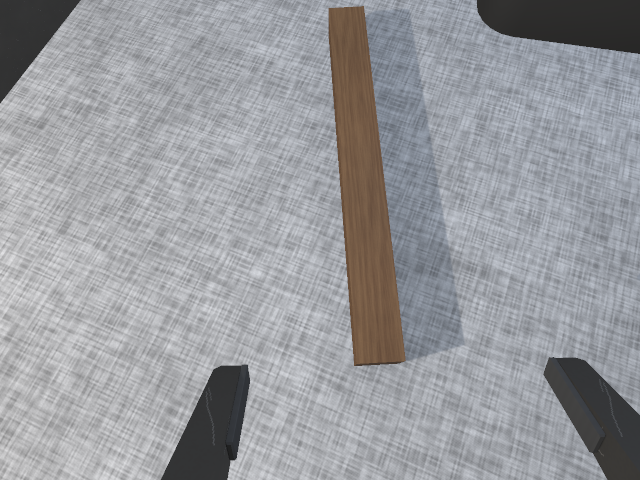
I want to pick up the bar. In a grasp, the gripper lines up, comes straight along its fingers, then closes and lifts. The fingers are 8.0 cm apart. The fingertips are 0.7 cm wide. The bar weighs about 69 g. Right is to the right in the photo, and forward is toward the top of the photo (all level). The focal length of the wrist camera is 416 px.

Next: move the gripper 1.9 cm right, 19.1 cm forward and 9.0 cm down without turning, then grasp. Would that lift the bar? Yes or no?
Yes
